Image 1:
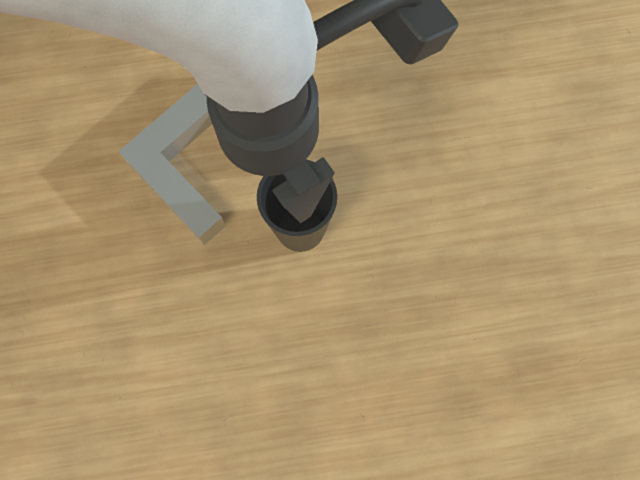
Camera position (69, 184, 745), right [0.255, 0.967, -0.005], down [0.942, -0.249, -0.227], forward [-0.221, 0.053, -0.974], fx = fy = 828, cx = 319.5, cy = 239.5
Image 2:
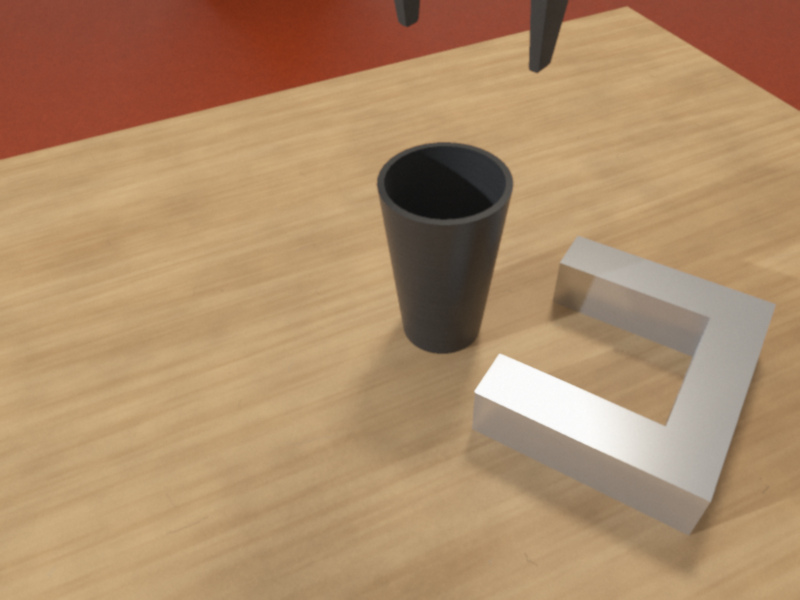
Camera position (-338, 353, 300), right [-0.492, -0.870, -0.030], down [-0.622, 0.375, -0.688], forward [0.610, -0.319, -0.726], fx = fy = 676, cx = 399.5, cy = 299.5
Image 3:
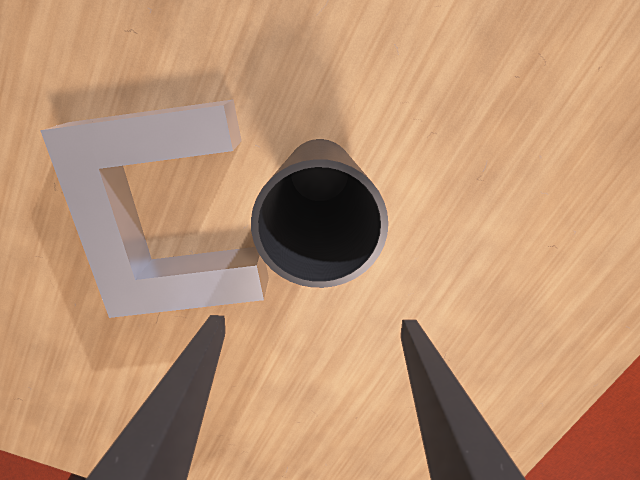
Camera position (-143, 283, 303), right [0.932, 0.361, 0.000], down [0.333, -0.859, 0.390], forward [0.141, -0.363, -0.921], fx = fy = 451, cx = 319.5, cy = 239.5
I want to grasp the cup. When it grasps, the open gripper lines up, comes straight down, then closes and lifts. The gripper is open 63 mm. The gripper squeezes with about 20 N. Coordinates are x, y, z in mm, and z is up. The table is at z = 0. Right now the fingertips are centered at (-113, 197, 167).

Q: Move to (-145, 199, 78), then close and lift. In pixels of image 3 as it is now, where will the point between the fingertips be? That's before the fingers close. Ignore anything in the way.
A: (259, 208)

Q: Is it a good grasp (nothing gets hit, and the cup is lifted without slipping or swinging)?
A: Yes

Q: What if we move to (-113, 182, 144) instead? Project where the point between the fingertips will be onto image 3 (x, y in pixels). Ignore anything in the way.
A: (301, 323)

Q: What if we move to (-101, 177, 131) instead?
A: (323, 323)

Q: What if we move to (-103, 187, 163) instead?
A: (327, 350)

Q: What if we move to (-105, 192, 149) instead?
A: (326, 315)

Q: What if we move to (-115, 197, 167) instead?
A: (307, 323)

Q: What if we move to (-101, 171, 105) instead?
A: (317, 303)

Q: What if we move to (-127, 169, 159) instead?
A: (253, 358)
